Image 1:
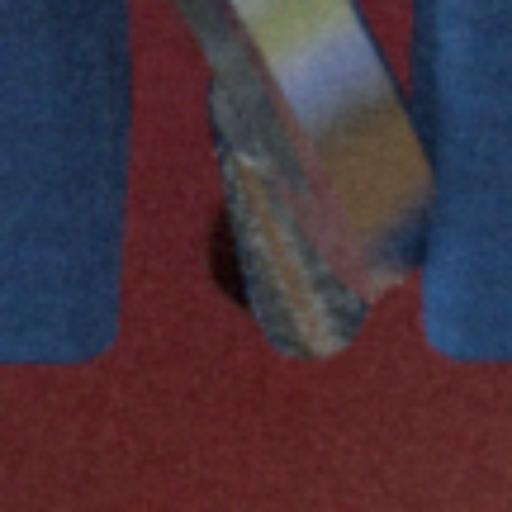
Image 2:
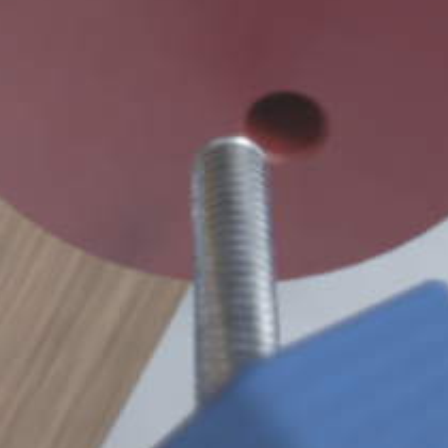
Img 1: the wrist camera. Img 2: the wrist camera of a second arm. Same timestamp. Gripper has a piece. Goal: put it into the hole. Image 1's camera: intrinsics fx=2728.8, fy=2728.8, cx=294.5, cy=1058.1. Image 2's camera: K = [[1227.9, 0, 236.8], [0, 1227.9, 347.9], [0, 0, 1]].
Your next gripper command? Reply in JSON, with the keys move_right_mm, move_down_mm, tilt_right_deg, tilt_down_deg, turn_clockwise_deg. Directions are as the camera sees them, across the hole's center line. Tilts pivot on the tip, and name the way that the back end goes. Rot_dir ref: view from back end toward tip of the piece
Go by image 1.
{"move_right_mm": -1.7, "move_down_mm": -3.3, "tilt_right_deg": 3, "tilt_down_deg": 0, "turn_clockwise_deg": 0}
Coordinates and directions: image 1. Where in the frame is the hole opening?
(271, 250)
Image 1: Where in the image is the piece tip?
(311, 302)
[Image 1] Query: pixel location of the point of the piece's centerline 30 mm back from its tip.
(277, 67)
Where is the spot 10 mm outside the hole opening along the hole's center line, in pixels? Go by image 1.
(270, 184)
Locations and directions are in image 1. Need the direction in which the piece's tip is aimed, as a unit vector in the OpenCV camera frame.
[0.04, -0.03, 1.00]
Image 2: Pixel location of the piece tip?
(230, 164)
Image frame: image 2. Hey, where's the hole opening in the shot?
(283, 128)
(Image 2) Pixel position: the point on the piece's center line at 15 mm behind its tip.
(236, 326)
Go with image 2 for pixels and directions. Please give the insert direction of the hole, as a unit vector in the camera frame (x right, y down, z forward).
[0.00, -0.76, 0.66]
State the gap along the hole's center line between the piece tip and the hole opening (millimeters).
4 mm
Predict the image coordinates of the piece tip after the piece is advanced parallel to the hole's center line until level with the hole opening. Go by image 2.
(230, 121)
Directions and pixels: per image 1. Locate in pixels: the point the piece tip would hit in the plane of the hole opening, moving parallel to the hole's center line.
(309, 327)
